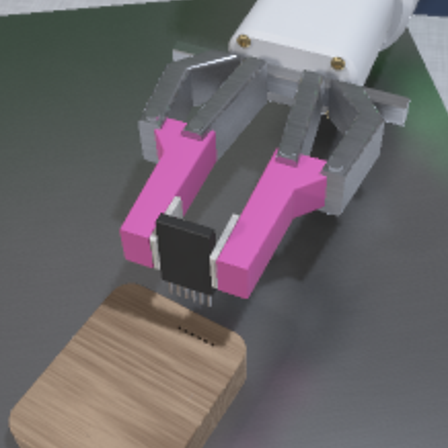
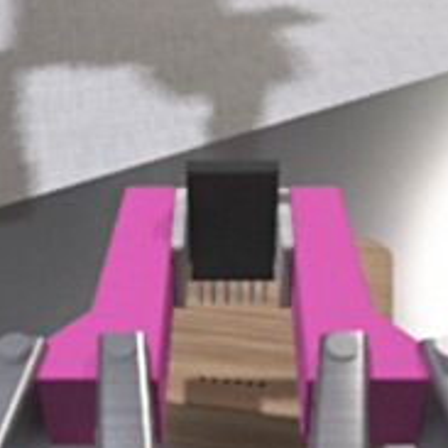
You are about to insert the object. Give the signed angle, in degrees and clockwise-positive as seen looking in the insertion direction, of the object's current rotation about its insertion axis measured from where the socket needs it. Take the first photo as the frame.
-9°
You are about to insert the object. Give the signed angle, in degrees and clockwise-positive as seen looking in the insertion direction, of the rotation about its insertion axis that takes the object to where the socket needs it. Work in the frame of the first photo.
+9°
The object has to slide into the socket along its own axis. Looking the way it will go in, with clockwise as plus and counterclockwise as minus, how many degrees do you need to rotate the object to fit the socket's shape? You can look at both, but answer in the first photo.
+9°
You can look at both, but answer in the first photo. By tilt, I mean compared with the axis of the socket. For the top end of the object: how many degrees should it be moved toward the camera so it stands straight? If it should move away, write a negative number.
+2°
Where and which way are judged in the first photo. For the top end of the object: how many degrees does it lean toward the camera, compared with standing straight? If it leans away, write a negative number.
-2°
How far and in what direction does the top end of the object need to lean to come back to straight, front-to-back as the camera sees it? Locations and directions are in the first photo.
2° toward the camera
